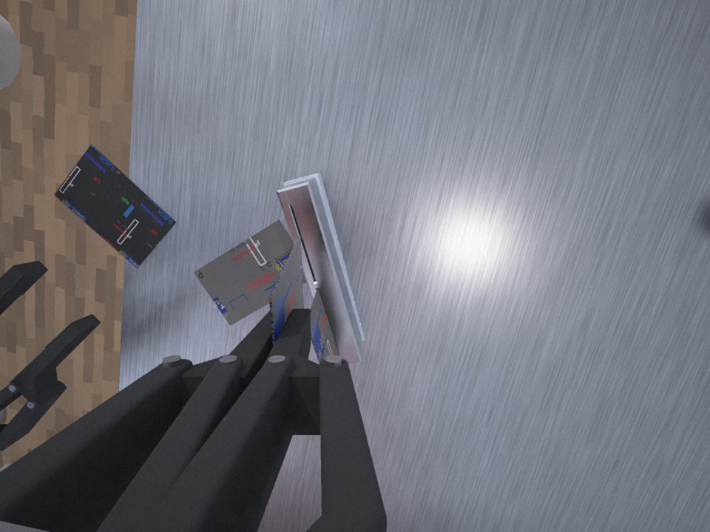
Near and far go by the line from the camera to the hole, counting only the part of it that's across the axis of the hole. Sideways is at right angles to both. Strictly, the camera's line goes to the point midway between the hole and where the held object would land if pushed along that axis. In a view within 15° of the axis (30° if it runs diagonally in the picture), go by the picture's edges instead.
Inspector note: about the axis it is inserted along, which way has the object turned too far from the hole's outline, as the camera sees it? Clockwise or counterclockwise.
clockwise
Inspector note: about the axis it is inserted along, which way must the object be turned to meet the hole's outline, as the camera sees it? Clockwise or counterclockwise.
counterclockwise
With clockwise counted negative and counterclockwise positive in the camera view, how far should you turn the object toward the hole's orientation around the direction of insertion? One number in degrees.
+15.0°
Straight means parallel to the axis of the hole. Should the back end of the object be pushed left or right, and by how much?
Left, 2.4°
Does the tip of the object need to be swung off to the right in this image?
Yes.
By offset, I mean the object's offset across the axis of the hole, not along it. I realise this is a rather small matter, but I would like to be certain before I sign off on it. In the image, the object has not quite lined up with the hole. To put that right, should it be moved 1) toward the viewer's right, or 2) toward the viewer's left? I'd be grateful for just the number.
2
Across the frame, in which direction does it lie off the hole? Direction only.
right
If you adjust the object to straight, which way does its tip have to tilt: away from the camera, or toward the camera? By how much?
Toward the camera, 1.8 degrees
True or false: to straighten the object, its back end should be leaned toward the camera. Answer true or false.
false
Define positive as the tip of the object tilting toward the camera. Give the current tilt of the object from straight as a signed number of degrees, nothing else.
-1.8
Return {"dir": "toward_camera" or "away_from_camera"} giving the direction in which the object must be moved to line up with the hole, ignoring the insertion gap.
{"dir": "toward_camera"}
